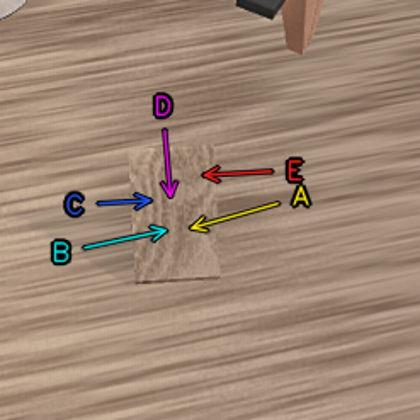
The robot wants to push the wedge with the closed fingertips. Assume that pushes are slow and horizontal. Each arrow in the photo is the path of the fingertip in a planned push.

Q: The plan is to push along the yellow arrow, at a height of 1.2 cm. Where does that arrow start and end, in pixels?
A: From (278, 203) to (192, 227)

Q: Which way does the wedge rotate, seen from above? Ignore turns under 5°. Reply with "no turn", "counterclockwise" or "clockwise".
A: clockwise
